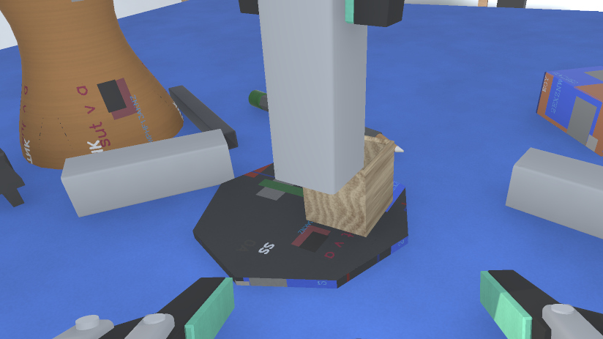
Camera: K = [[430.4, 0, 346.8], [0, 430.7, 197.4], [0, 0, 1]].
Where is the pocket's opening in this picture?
(348, 148)
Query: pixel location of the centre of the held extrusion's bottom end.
(320, 171)
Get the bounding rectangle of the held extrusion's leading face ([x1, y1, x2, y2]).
[273, 151, 365, 195]
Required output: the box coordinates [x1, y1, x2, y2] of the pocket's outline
[307, 132, 386, 168]
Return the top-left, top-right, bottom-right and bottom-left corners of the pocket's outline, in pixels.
(307, 156), (336, 132), (386, 141), (362, 168)
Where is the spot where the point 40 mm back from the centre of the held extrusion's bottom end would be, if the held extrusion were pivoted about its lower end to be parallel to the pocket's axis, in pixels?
(309, 30)
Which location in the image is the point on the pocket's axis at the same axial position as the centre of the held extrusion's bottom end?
(347, 124)
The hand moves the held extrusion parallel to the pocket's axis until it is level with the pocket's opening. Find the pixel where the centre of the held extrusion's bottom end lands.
(322, 199)
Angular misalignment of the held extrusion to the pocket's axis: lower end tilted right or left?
left
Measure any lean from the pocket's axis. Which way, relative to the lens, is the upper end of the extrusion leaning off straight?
Away from the lens
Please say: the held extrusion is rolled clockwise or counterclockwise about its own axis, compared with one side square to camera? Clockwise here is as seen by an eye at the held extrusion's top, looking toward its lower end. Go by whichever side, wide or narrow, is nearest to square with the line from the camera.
clockwise
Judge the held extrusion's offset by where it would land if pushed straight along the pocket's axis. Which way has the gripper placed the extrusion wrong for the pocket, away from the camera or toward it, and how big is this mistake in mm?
Toward the camera, 33 mm.
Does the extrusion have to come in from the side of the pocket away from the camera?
No
